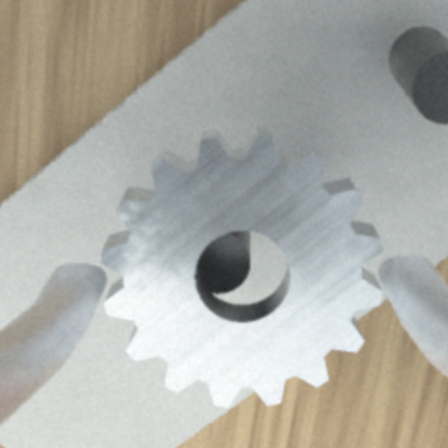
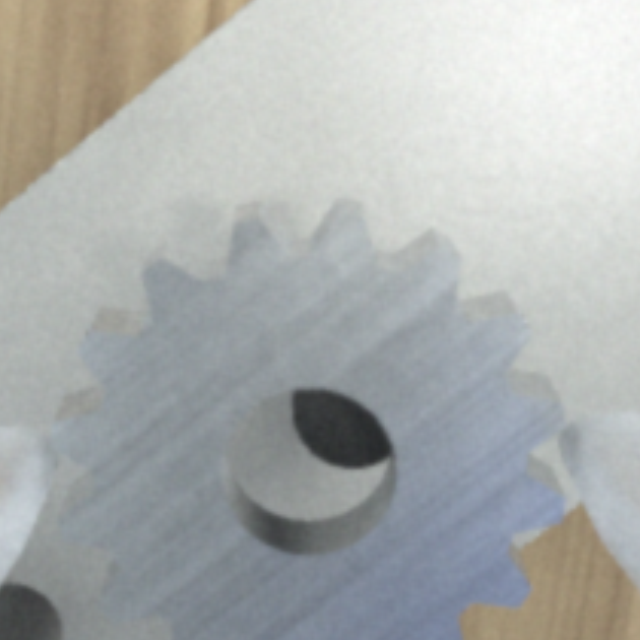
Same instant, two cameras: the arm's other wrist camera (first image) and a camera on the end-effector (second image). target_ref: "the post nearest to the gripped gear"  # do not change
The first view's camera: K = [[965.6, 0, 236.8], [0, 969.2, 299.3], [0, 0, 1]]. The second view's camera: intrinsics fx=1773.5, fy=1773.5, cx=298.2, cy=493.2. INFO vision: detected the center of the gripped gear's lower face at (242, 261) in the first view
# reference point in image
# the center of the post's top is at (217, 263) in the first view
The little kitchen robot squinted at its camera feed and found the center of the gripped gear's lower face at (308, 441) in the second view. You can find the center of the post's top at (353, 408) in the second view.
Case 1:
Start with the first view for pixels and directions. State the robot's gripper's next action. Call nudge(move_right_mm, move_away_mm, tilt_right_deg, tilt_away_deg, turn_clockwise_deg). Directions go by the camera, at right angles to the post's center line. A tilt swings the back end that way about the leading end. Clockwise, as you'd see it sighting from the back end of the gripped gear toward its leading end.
nudge(-3.8, 2.2, 0, 6, 0)
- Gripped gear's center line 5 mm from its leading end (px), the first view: (242, 270)
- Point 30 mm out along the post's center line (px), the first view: (212, 352)
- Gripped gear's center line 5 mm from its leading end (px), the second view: (309, 459)
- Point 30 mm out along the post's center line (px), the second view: (370, 484)
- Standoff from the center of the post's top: 4.1 mm
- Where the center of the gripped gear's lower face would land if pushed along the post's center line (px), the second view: (308, 432)
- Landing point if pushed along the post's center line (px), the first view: (242, 251)

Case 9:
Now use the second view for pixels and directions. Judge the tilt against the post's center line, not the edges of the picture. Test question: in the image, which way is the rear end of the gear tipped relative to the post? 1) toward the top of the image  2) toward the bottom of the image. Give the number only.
2

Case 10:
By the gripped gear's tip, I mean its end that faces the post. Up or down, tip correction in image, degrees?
Down 6°

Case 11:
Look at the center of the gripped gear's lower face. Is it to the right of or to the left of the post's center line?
Left

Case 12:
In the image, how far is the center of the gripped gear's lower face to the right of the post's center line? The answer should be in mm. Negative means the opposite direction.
-3.8
